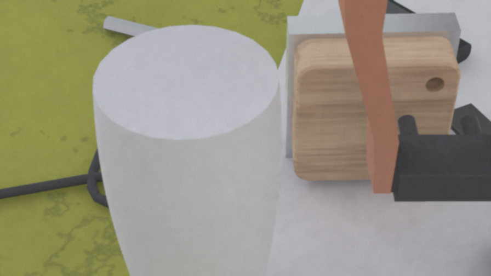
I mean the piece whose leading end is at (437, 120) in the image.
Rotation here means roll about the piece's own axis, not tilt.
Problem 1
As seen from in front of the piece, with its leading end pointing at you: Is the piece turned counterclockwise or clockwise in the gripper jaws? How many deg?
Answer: 1° clockwise
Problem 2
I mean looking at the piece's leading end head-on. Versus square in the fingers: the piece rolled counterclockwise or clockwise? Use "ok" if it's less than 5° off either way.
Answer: ok
